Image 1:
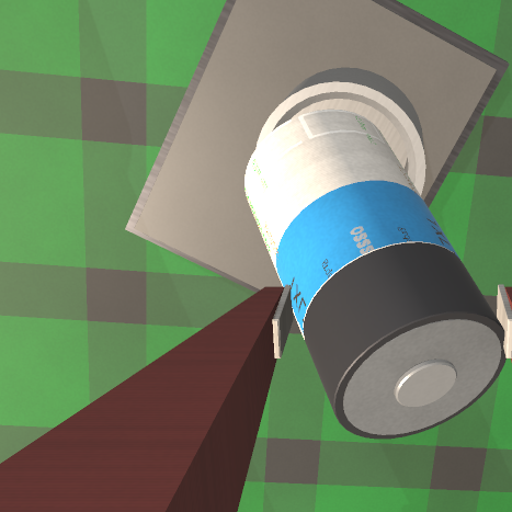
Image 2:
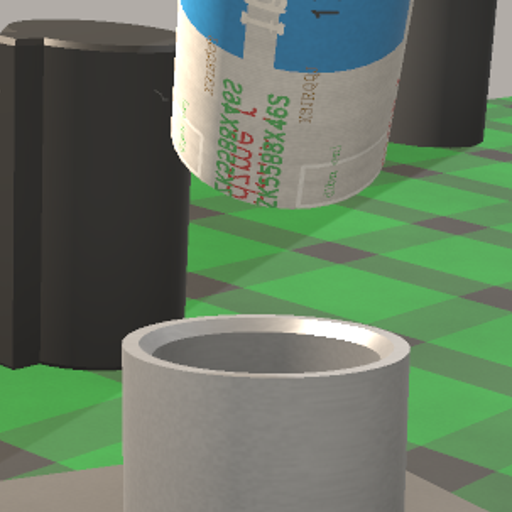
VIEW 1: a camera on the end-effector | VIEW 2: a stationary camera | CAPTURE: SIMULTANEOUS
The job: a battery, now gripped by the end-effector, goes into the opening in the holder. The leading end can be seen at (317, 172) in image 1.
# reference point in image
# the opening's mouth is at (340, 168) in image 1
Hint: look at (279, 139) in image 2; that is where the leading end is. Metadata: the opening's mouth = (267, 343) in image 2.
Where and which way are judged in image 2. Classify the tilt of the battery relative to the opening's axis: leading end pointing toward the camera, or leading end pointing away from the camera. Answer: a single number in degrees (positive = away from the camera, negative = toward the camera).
+33.4
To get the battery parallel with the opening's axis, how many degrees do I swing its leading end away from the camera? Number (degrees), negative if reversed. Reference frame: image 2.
-33.4
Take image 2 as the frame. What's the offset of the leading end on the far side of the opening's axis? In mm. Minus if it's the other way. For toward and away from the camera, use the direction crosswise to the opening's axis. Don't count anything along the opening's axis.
+6.7
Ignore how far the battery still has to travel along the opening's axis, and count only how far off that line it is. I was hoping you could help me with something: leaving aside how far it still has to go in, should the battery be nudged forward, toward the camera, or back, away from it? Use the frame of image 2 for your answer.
forward
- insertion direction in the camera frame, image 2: [-0.05, 0.97, 0.25]
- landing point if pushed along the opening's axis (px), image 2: (276, 334)
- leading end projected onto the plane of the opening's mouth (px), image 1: (329, 144)
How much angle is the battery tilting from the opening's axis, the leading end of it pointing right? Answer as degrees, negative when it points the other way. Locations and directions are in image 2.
-4.5
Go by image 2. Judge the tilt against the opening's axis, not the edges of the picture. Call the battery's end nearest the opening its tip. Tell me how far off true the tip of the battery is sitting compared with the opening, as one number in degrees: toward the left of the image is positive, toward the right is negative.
4.5°
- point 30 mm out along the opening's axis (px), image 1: (330, 198)
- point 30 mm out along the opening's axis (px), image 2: (270, 148)
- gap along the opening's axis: 30.8 mm
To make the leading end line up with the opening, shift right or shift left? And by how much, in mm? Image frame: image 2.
left, 1.4 mm
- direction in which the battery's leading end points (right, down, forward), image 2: [-0.18, 0.66, 0.73]
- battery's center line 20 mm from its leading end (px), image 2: (292, 31)
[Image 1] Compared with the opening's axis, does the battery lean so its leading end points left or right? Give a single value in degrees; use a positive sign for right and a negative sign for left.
-21.8
